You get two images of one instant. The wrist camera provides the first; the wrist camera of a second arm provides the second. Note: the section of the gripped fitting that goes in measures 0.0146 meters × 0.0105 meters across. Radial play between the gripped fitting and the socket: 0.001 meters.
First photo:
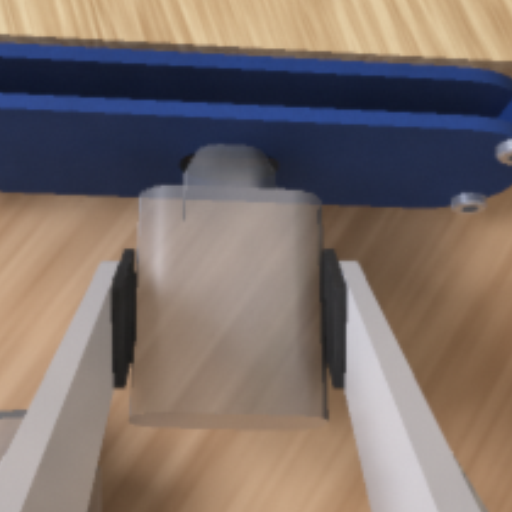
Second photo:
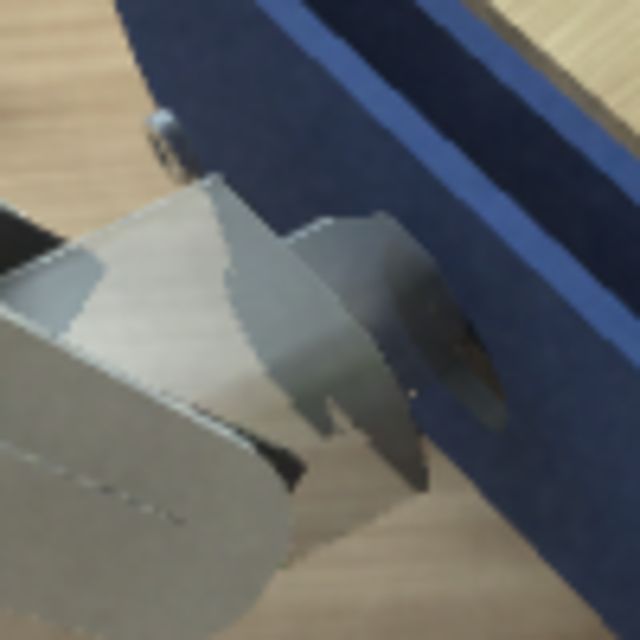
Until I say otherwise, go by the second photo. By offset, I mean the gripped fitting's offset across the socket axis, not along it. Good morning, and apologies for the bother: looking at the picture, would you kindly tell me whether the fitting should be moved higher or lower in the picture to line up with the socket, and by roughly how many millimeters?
Lower, by 4.1 mm

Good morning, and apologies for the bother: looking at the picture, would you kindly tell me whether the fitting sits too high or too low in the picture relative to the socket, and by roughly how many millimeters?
Too high, by 4.1 mm

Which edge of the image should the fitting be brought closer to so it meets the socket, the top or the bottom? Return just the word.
bottom

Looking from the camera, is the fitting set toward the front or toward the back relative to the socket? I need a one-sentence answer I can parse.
It is set toward the front.

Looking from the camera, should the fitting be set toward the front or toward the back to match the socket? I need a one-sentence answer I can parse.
It should be set toward the back.

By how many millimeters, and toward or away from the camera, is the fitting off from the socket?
3.2 mm toward the camera.
